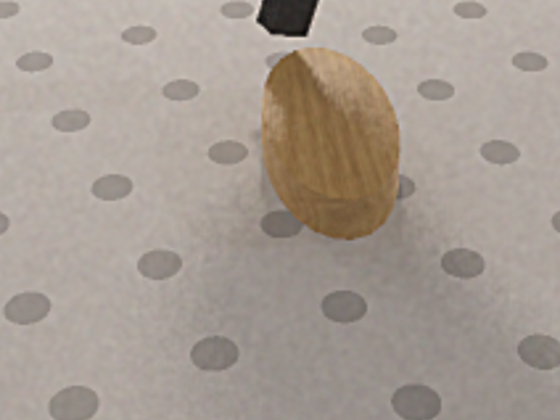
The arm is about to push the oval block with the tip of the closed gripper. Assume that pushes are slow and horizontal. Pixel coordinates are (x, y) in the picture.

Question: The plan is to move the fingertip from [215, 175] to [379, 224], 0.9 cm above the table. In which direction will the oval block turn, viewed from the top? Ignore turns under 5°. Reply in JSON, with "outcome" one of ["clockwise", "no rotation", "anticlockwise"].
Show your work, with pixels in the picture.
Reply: In the picture, it goes mostly right.
The center of mass is at [329, 136].
The push's line passes below the center of mass.
Pushing right, below the center of mass, turns it counterclockwise.
Answer: {"outcome": "anticlockwise"}
